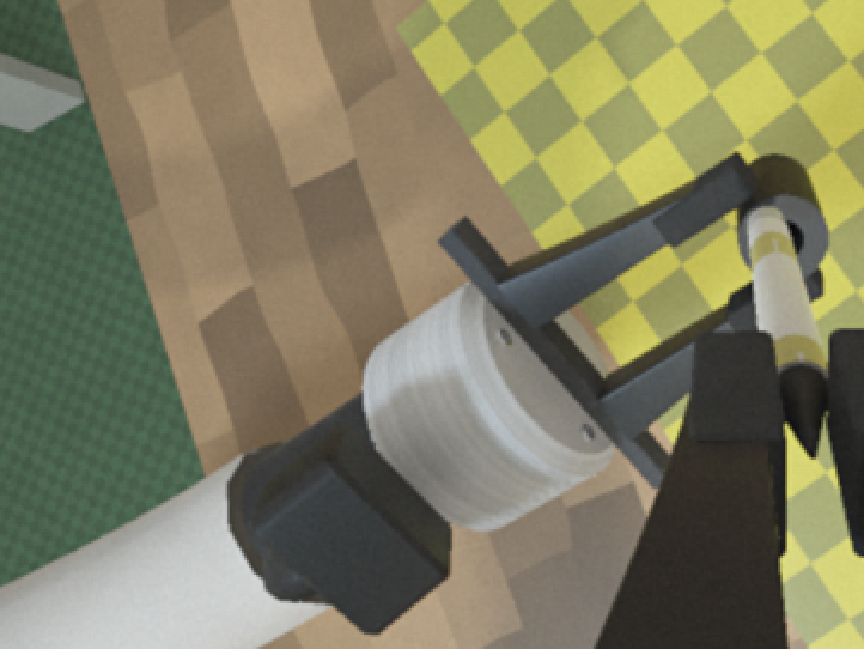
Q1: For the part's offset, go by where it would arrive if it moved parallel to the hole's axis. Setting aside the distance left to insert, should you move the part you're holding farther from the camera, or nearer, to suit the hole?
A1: Farther

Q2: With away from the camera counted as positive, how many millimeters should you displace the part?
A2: 8.3 mm

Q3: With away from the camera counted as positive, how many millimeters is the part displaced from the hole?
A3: -8.3 mm

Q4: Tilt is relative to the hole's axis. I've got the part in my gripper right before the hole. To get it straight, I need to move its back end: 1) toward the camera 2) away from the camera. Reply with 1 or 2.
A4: 2

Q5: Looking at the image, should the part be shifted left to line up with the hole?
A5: No

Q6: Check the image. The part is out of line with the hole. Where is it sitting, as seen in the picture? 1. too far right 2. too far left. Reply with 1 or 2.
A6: 2
